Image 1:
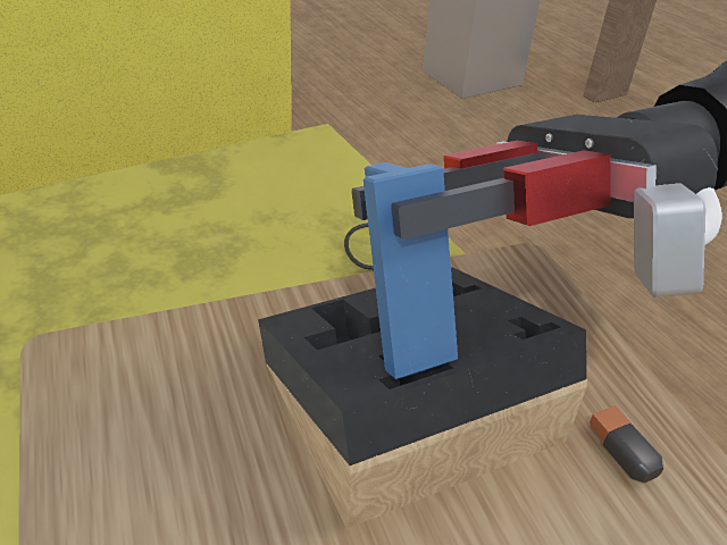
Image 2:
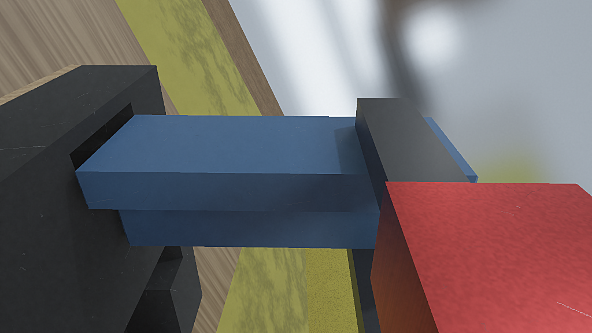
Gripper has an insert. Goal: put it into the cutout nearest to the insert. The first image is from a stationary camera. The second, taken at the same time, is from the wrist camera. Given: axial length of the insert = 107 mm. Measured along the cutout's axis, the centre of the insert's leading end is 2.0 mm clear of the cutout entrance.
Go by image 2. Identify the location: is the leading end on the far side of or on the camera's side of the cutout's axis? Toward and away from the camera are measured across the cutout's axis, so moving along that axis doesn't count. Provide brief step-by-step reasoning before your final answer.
Image 2: leading end at [121, 189], cutout at [120, 176]
Image 1: leading end at [410, 357], cutout at [405, 365]
Let g be the gap along the axis, d the offset away from image 2's camera, and s the offset downward in image 2
s ≈ 4.5 mm
In image 2 it looks 0.4 mm out along the axis: 0.89 g + 0.46 d - 0.01 s = 0.4
In image 1 it looks 3.5 mm across the axis (right is positive): -0.99 d + 0.15 s = 3.5
Solving: g = 2.0 mm, d = -2.9 mm
Answer: Camera's side
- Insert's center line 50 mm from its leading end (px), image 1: [402, 273]
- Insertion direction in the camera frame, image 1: [0.11, 0.94, 0.33]
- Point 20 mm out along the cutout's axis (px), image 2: [178, 177]
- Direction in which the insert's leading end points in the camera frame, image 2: [-1.00, -0.01, 0.01]
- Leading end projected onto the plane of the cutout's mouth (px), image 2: [115, 189]
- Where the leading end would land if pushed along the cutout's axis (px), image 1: [411, 361]
